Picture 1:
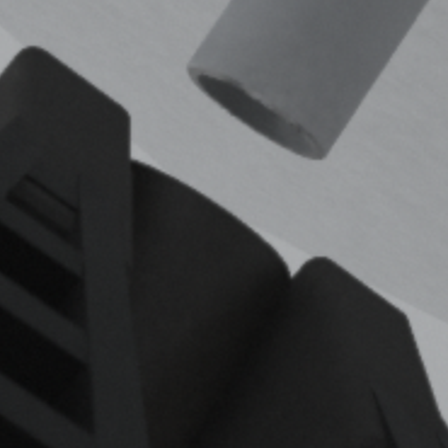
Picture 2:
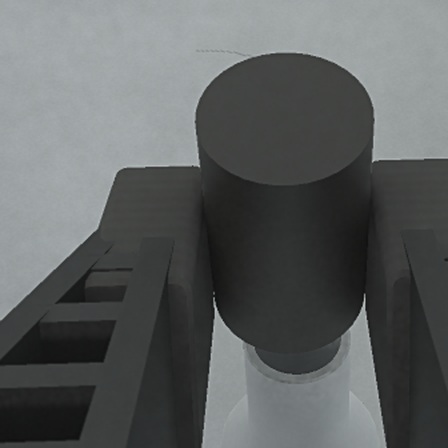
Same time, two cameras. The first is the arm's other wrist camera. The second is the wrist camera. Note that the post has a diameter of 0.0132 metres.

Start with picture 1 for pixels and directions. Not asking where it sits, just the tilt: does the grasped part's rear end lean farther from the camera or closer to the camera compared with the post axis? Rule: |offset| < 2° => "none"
closer
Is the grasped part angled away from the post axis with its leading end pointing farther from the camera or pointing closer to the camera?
farther
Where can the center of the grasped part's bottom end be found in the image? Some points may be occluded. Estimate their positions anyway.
[196, 216]
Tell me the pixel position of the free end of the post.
[254, 114]
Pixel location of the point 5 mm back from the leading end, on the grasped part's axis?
[162, 270]
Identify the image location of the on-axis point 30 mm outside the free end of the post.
[37, 437]
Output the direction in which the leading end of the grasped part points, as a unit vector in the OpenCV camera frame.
[0.53, -0.81, 0.26]
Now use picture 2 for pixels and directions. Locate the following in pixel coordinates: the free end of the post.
[297, 337]
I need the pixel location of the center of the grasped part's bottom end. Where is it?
[289, 289]
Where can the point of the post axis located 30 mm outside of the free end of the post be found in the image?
[292, 164]
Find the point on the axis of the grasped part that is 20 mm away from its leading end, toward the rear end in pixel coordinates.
[286, 180]
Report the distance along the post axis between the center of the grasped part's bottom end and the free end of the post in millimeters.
9.3 mm
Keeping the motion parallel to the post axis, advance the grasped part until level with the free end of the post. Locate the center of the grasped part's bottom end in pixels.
[290, 337]
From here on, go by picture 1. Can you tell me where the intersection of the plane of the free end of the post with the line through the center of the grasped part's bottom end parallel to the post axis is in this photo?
[261, 119]
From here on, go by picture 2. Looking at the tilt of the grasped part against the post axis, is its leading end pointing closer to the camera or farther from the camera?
farther
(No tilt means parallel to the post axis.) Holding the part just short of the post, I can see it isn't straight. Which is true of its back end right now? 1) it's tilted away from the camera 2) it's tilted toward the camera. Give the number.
2
